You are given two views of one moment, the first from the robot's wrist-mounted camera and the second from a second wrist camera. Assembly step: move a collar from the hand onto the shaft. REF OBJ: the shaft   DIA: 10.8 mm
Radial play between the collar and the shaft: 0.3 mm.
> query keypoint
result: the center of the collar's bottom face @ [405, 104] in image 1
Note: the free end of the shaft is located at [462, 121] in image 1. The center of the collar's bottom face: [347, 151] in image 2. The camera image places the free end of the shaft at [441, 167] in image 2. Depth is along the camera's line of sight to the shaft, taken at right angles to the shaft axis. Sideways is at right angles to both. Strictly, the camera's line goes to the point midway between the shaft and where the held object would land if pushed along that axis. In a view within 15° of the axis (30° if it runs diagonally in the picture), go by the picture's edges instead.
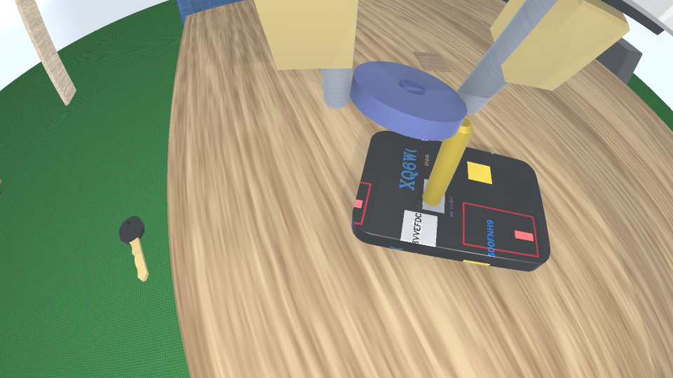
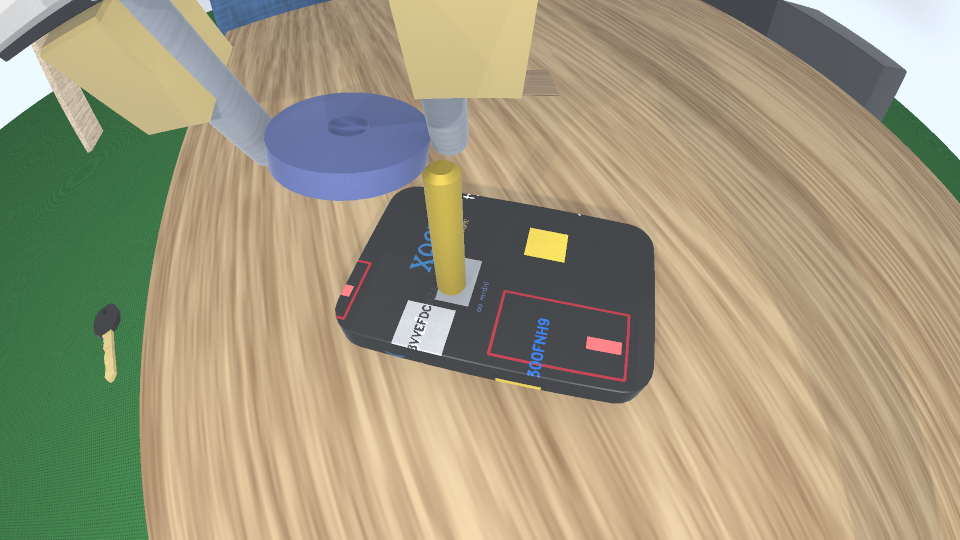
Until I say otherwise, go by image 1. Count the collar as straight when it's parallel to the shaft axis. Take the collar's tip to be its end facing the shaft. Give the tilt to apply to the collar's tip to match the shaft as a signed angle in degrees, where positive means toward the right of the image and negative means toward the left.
+7°

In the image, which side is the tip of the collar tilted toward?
Left

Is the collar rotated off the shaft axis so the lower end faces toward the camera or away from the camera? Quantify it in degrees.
toward, 10 degrees

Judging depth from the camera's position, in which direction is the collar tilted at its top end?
Away from the camera's position

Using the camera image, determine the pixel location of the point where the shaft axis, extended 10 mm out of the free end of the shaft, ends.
[469, 102]

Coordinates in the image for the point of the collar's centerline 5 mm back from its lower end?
[409, 93]

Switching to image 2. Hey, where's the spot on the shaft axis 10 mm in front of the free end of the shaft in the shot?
[438, 137]

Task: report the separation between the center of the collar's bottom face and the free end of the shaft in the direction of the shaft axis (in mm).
6 mm

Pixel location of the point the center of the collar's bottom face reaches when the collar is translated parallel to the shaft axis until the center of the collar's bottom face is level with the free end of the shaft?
[352, 167]

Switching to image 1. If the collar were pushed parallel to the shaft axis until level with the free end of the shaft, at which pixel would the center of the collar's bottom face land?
[403, 115]
